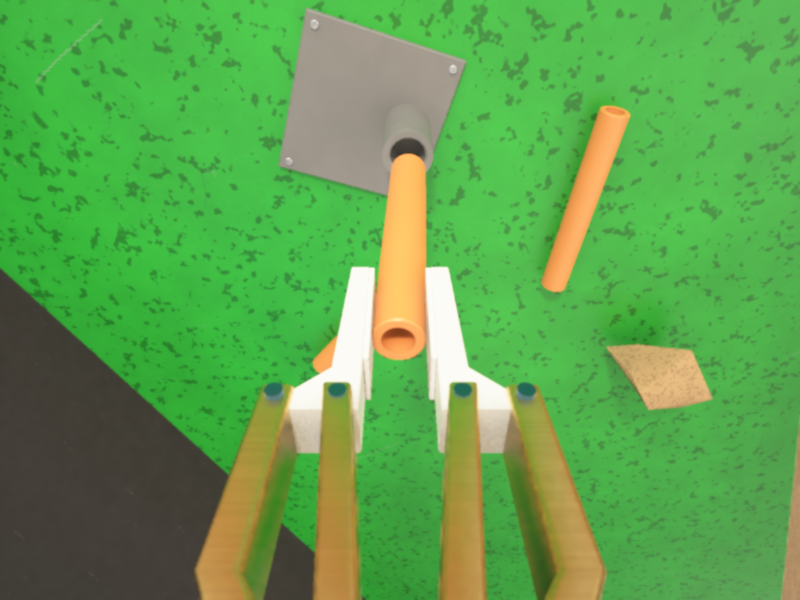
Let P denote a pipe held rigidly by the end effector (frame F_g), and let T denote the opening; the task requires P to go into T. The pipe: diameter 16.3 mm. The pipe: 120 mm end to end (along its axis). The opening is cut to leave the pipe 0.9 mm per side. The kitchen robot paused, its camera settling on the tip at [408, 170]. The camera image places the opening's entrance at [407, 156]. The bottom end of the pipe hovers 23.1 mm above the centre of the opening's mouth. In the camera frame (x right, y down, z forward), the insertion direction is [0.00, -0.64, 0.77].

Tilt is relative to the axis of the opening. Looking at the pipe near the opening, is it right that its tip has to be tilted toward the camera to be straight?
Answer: Yes
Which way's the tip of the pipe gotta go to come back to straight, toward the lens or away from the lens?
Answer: Toward
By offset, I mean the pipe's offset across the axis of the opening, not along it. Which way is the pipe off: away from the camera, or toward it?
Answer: toward
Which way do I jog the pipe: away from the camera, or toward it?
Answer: away
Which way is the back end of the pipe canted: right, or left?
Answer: It's canted left.
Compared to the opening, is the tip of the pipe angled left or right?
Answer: Right.
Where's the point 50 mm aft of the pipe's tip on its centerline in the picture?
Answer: [405, 222]
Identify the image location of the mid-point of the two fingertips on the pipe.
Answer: [400, 288]
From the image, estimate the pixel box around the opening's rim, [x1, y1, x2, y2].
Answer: [390, 139, 425, 172]
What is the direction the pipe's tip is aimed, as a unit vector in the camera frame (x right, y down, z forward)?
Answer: [0.04, -0.61, 0.79]
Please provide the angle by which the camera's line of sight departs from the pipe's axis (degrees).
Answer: 24.0°
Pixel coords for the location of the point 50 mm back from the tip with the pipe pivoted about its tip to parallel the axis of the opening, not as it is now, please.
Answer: [409, 227]
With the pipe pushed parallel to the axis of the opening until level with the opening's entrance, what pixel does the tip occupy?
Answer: [407, 149]
